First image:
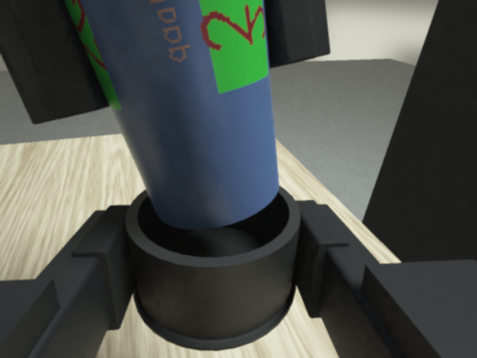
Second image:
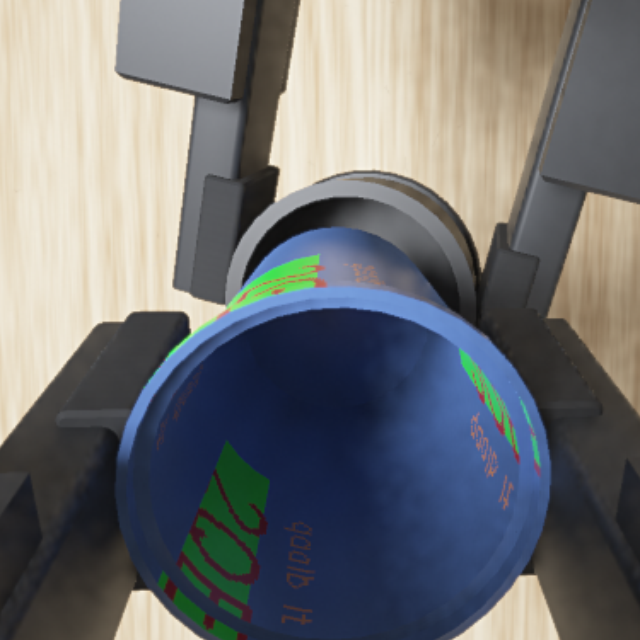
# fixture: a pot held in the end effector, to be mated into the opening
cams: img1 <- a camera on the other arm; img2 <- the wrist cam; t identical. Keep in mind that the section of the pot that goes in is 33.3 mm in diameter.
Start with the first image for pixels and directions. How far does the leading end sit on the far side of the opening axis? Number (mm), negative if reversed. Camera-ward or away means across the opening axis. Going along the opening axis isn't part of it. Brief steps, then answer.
The first image: leading end at (217, 190), opening at (214, 206)
The second image: leading end at (337, 321), opening at (348, 308)
Let g be the gap along the axis, d the offset away from the first image's camera, and s the offset to the right in the first image
s ≈ 0.7 mm
In the first image it looks 4.0 mm out along the axis: 0.84 g + 0.54 d = 4.0
In the second image it looks 2.9 mm out along the axis: 0.28 g + 0.87 d + 0.41 s = 2.9
Solving: g = 3.6 mm, d = 1.9 mm
=> +1.9

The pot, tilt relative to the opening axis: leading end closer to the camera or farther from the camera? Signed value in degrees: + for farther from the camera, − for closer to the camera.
-1

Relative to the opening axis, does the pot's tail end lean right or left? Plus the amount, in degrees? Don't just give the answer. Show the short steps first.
Leading end at (217, 190)
30 mm back along its center line: (188, 75)
If it were straight, that would be at (215, 72)
The difference has a component of 27.5 px left
At about 4.53 px/mm, that's 27.5 / 4.53 = 6.1 mm
Its tail end leans asin(6.1 / 30) = 12° that way, so its leading end points right
=> Left, 12 degrees
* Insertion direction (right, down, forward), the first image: [-0.02, 0.89, 0.46]
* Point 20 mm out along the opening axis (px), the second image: (324, 336)
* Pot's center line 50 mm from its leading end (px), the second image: (338, 471)
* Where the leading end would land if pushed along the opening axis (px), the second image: (341, 317)
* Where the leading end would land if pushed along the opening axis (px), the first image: (217, 202)

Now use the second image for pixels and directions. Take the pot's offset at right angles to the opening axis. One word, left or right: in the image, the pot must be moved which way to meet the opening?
right

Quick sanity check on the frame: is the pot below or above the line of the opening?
Below

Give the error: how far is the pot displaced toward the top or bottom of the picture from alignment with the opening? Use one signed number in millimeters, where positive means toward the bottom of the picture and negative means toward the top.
+1.7 mm
